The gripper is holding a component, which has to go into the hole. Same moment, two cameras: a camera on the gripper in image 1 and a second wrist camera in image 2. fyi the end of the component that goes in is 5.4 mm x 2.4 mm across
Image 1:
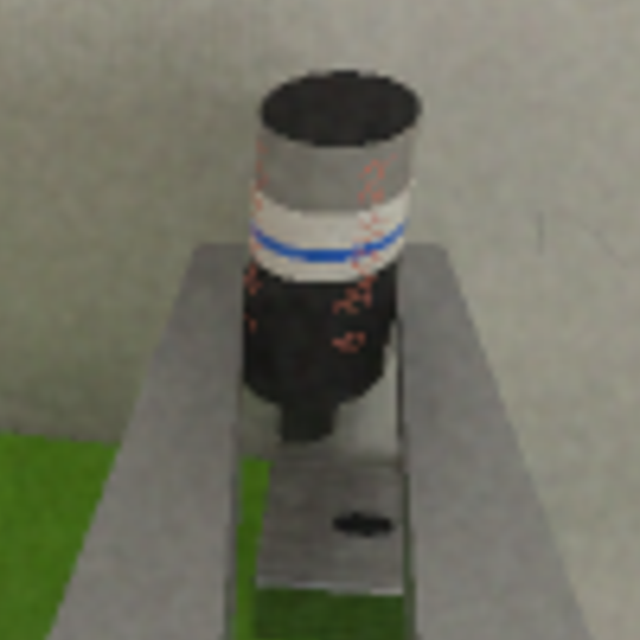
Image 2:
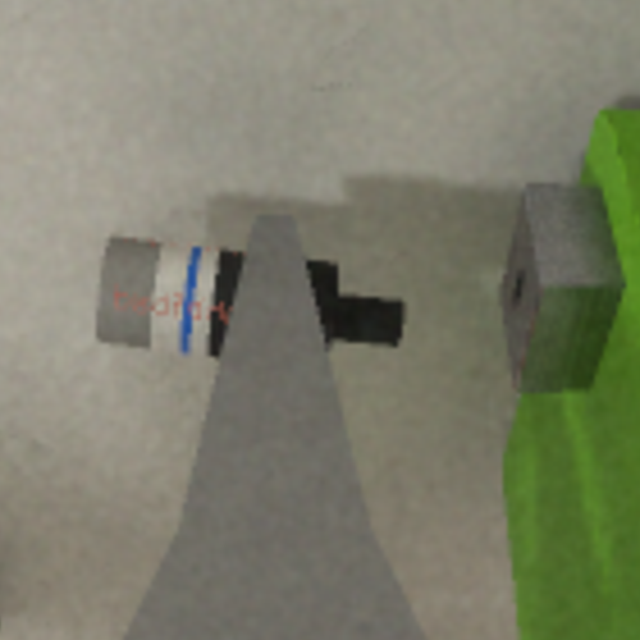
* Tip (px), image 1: [306, 434]
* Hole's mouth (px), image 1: [363, 524]
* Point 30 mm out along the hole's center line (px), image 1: [379, 276]
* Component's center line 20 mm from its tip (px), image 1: [326, 247]
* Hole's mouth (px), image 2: [518, 289]
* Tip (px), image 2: [402, 323]
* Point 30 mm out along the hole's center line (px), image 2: [239, 283]
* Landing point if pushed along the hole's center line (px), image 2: [511, 324]
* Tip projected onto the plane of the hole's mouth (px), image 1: [303, 525]

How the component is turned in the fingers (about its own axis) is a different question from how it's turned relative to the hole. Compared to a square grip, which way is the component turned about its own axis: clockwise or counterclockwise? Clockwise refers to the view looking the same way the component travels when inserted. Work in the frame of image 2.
Counterclockwise

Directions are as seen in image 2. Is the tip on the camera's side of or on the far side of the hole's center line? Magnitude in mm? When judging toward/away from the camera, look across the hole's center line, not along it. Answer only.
3.5 mm to the far side

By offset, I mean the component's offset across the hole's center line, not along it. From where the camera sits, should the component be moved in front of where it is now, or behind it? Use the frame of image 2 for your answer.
in front

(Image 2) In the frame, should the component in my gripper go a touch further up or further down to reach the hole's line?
up

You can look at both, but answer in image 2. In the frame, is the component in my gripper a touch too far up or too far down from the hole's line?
down

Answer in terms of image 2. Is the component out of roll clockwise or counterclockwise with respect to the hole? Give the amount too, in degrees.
Can't tell exactly from this view: somewhere between 21 degrees counterclockwise and 49 degrees counterclockwise. I'd look again from closer, or from another side.

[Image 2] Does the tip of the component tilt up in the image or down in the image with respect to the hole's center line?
Down

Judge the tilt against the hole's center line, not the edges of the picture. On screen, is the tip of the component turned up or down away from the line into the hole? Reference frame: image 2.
down
